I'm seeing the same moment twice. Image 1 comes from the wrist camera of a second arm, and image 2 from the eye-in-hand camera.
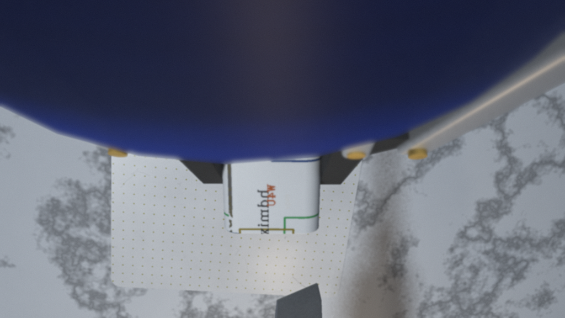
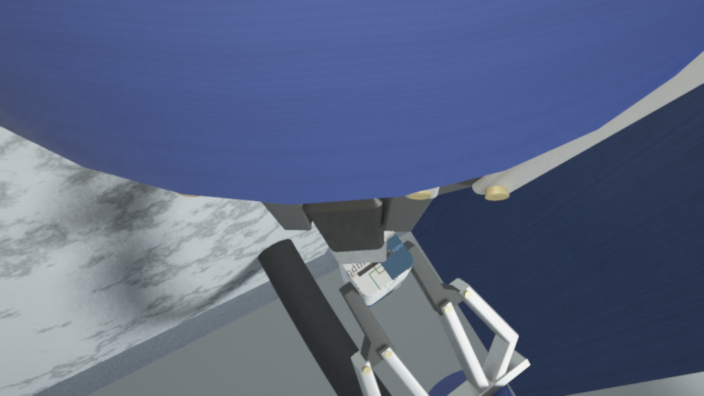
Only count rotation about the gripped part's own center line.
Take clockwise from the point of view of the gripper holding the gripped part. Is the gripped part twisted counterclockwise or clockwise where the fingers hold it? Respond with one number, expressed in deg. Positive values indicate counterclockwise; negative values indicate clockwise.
3.9

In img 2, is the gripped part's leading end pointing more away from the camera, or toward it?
Away
